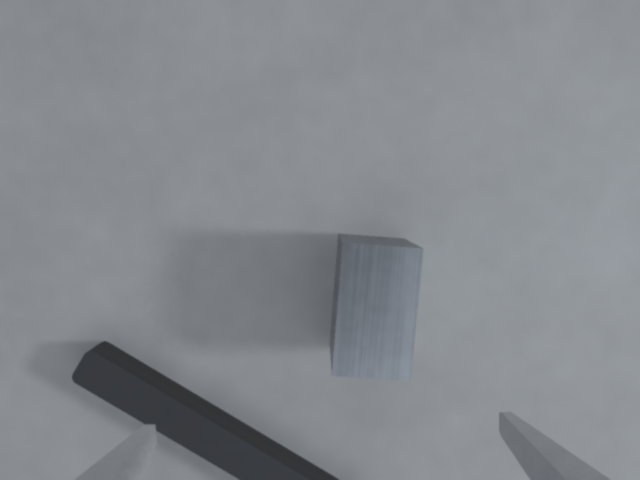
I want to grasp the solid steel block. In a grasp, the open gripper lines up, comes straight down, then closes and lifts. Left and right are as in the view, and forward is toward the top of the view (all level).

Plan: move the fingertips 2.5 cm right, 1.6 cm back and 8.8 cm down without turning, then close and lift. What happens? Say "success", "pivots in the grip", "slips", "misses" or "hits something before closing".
slips

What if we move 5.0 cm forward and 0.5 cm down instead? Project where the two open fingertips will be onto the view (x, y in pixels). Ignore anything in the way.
[156, 265] and [498, 253]

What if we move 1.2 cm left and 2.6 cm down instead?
[145, 396] and [435, 386]
